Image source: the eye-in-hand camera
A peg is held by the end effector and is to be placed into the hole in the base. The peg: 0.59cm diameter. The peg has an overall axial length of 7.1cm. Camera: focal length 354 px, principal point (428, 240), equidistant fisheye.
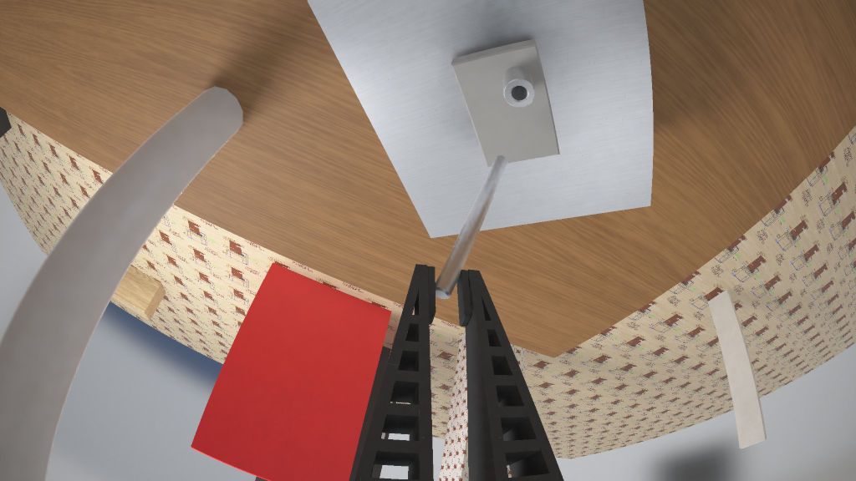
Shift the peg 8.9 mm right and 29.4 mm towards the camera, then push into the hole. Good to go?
Not yet. Swing the peg's rear end 14° right, pivoting on its tip. Then make that move, and slide it straight in.
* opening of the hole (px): (519, 93)
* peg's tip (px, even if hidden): (501, 160)
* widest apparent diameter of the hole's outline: 16 px
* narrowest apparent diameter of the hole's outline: 15 px
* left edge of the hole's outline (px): (511, 94)
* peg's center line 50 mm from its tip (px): (464, 244)
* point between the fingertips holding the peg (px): (446, 273)
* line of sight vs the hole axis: 23°
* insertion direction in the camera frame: [0.16, -0.73, 0.67]
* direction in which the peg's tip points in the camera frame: [0.39, -0.72, 0.58]
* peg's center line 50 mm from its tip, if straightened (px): (500, 245)
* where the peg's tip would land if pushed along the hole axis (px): (501, 156)
